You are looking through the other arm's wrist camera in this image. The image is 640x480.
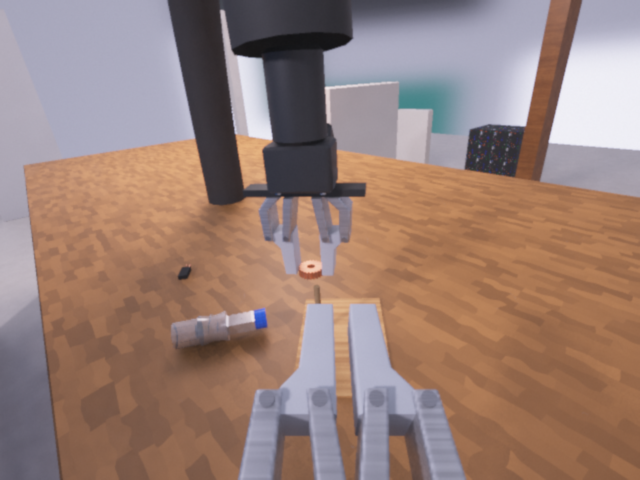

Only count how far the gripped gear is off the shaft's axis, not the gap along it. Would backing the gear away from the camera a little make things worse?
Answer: Yes

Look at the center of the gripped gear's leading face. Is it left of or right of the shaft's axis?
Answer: left

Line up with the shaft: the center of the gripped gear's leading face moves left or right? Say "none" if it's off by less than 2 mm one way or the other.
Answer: right

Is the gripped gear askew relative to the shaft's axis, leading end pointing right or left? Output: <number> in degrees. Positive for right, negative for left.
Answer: 0
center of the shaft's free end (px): [316, 286]
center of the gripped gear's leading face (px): [311, 273]
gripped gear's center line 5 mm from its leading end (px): [311, 268]
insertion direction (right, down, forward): [0.06, 0.90, 0.44]
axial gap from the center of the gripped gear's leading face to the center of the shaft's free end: 0.0120 m
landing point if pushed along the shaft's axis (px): [312, 284]
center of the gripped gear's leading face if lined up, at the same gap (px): [315, 274]
